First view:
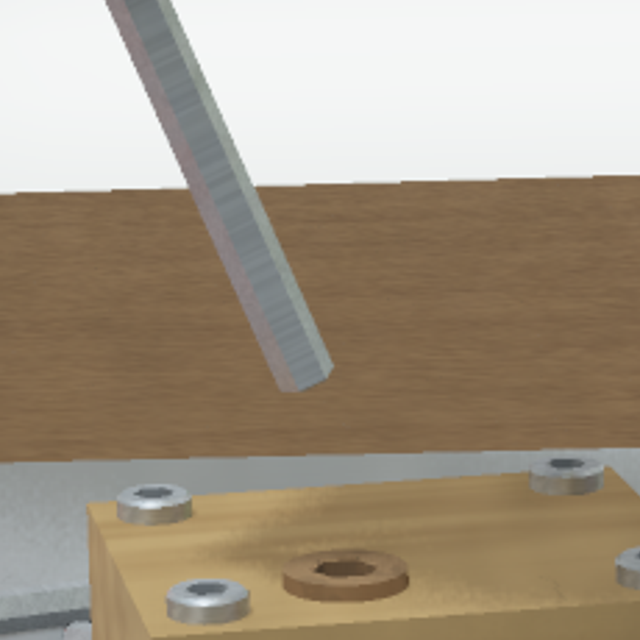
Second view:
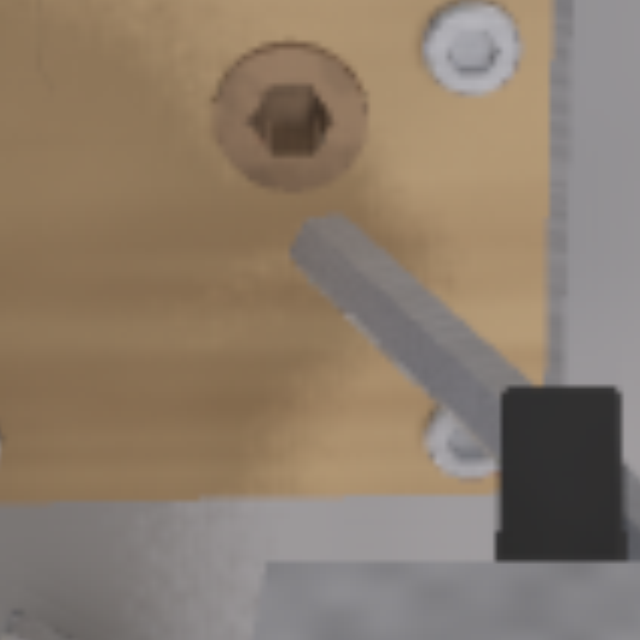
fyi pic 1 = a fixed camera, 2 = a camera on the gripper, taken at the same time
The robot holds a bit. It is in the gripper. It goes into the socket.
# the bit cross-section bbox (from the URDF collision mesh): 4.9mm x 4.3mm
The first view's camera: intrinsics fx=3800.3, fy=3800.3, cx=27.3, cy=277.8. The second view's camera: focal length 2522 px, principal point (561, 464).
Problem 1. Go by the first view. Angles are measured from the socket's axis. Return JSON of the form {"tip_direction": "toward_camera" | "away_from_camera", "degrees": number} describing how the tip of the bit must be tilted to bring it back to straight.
{"tip_direction": "toward_camera", "degrees": 6}
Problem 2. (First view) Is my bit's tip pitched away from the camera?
Yes.
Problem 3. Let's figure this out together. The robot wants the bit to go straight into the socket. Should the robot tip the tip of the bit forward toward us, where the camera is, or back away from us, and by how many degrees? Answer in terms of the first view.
Forward toward us, 6 degrees.
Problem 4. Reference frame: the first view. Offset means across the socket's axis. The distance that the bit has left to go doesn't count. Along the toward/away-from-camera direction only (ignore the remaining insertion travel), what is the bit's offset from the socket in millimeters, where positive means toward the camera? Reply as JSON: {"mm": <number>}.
{"mm": -2}
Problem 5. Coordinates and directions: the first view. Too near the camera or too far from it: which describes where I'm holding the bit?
Too far from it.
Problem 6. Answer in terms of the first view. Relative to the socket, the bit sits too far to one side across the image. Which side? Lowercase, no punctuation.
left
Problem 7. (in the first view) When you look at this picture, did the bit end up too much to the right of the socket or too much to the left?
left
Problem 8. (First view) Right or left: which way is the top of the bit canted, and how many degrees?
Left, 21 degrees
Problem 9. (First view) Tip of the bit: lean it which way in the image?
Left
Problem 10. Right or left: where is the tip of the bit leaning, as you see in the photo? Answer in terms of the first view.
right
